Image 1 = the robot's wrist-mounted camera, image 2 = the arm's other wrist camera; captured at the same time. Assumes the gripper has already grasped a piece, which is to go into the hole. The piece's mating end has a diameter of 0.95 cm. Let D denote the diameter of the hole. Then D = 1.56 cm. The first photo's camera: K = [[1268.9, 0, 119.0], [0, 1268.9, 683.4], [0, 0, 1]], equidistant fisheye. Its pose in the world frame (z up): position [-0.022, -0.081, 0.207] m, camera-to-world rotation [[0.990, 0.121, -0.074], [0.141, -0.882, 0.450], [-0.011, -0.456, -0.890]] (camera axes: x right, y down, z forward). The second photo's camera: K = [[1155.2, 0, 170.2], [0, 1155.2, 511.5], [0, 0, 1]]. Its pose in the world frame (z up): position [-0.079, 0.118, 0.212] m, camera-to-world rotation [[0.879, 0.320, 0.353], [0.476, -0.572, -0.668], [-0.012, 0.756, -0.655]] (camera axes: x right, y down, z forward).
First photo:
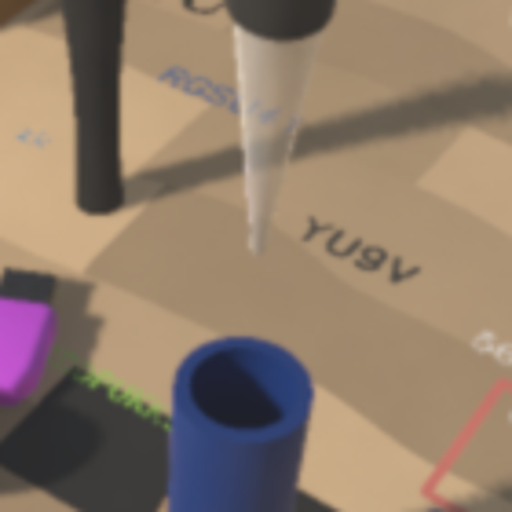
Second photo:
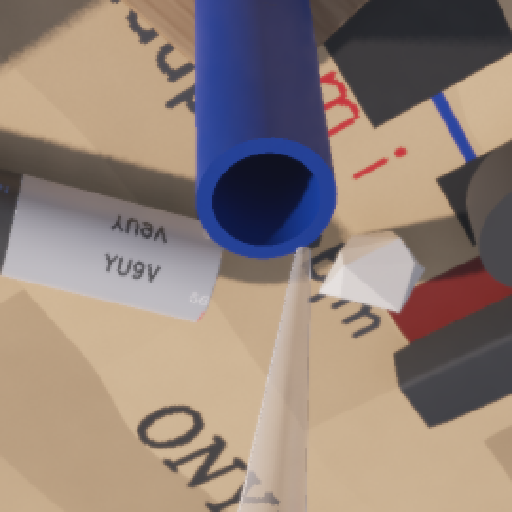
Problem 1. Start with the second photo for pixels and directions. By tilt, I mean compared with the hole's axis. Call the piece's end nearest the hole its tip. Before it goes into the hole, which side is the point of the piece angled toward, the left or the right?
It's angled toward the right.
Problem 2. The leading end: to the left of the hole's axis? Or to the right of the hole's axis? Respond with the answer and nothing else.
Right
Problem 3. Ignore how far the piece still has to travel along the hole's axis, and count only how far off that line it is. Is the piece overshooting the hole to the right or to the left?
right
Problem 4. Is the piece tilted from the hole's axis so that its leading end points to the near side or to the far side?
Near side
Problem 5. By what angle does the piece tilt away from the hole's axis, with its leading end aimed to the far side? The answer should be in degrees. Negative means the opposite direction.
-13
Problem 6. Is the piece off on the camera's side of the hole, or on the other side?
the camera's side
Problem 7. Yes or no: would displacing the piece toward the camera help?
No
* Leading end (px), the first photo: [258, 249]
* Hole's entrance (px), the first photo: [243, 387]
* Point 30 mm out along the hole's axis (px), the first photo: [259, 234]
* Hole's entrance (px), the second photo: [266, 201]
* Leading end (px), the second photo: [303, 251]
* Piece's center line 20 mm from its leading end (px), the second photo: [288, 380]
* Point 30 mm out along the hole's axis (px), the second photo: [276, 337]
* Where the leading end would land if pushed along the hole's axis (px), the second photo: [294, 162]
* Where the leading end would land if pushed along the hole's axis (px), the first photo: [248, 350]
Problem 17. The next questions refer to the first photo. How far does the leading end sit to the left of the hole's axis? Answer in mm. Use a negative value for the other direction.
-0.1
